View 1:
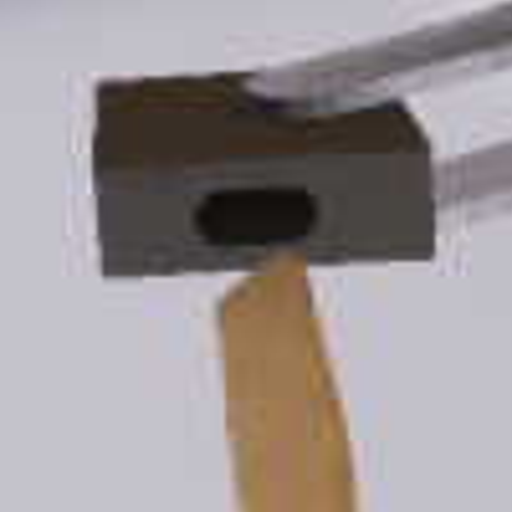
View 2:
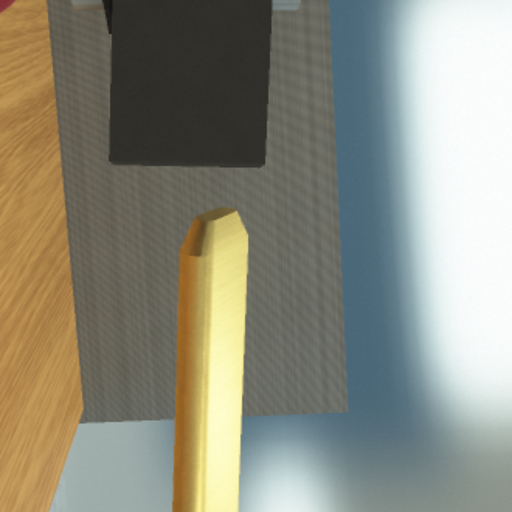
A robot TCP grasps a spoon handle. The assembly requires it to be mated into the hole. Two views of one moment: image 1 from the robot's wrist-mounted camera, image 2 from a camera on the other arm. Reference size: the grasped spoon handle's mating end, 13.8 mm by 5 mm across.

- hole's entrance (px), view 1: (256, 216)
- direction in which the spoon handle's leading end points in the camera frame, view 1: [0.12, -0.41, 0.91]
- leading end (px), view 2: (216, 214)

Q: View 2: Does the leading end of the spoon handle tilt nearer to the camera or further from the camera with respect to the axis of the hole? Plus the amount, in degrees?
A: 1° nearer

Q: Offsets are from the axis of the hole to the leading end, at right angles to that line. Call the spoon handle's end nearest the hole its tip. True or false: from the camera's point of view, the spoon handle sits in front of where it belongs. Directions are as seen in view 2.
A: False

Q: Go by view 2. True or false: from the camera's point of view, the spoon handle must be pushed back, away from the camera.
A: False
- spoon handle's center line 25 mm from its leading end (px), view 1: (270, 347)
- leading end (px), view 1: (258, 281)
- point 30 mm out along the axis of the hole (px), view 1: (274, 286)

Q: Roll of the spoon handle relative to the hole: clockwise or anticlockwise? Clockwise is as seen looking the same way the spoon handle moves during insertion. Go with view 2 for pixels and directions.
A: anticlockwise
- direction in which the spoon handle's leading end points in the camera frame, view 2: [0.03, -0.99, -0.14]
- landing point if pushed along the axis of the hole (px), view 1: (252, 255)
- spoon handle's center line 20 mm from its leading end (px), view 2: (211, 356)

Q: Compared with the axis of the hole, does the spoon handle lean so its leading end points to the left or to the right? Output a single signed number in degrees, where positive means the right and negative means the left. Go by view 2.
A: 0
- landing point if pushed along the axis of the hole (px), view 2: (219, 130)
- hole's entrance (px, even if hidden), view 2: (178, 130)

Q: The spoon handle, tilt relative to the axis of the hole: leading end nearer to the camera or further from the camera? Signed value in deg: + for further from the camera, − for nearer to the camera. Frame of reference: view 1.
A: 0

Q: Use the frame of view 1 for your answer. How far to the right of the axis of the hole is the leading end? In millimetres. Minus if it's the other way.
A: -1.9

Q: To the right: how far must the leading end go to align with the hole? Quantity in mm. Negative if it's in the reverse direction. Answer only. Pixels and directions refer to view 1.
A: 1.9

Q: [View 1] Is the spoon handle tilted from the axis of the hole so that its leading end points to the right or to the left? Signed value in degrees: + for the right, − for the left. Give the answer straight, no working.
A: 1

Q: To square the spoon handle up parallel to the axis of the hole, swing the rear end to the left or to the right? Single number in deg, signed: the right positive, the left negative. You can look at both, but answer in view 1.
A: 1
